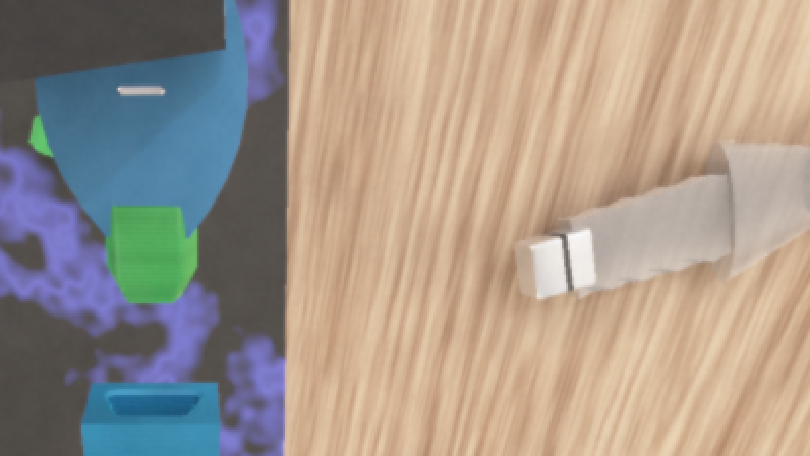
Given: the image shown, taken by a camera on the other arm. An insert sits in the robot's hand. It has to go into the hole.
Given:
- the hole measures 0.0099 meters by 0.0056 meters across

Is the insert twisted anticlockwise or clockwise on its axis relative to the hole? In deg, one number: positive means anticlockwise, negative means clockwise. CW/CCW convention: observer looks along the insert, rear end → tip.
-2
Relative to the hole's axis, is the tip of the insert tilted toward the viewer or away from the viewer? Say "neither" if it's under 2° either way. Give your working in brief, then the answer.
If it were straight, the insert would be seen about 72° from end-on
It's seen about 72° from end-on
Its rear end leans 72 - 72 = 0°
=> neither
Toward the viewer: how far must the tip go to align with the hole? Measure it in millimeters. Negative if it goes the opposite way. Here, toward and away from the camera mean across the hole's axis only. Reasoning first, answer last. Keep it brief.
Tip at (151, 298), hole at (153, 402)
Gap along the axis ≈ 10.4 mm
Pushed straight in, it lands at (154, 391)
Its miss has a component of 10.7 px away from the viewer
Scale that way ≈ 4.04 px/mm
Offset = 10.7 / 4.04 = 2.6 mm
=> +2.6
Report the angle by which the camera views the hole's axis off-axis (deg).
64
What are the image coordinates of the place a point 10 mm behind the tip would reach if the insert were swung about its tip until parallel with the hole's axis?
(148, 193)
